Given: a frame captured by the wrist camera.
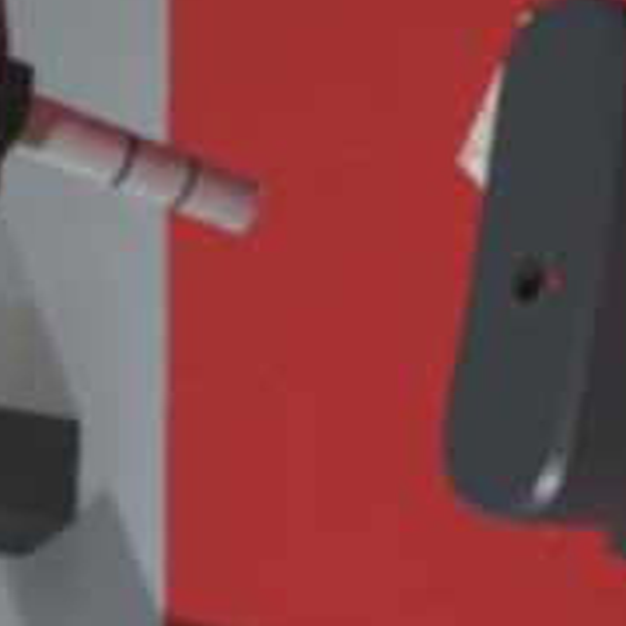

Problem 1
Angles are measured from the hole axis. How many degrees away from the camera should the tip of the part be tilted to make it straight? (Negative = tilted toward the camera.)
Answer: -3°
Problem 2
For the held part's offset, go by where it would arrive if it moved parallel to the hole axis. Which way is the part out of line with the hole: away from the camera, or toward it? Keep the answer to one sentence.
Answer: It is out of line toward the camera.
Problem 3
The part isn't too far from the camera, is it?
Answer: No, it isn't.
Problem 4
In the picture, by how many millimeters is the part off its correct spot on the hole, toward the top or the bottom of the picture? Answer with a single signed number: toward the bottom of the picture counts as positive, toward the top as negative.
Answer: -1.3 mm
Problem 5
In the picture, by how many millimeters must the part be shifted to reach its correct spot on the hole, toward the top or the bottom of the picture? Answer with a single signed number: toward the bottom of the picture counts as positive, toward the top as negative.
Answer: +1.3 mm
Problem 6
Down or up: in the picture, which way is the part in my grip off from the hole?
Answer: up
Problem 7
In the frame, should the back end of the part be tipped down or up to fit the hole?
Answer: down
